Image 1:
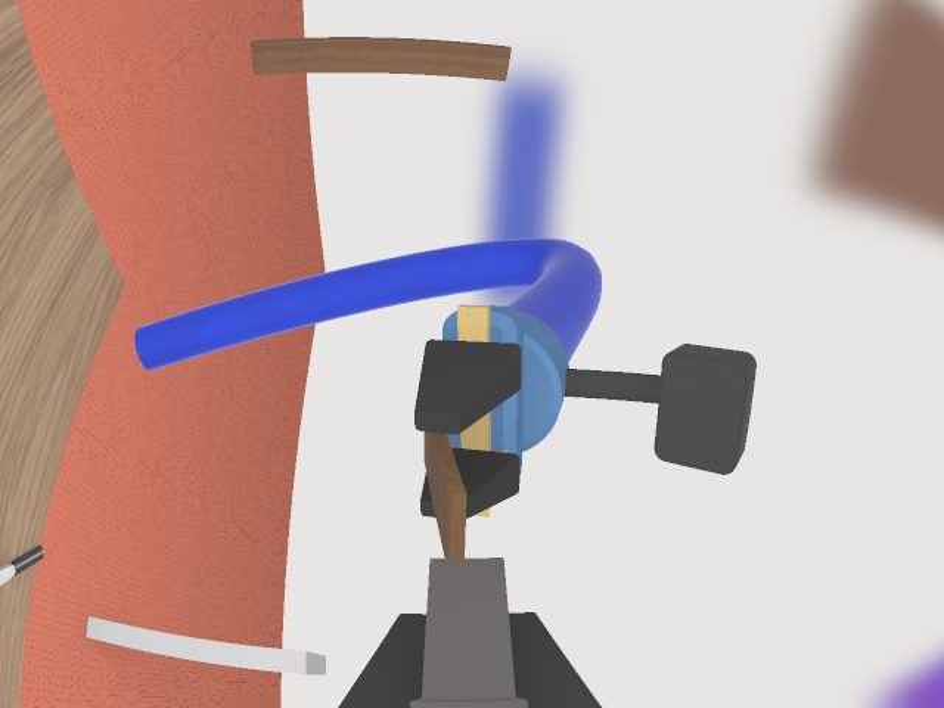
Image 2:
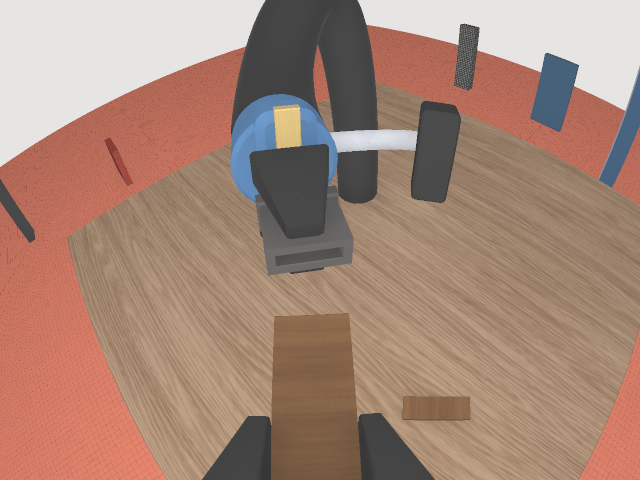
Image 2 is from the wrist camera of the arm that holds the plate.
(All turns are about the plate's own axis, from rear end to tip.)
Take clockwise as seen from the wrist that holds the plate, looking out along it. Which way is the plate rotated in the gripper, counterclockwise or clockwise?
Counterclockwise

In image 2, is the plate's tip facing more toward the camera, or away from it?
Away
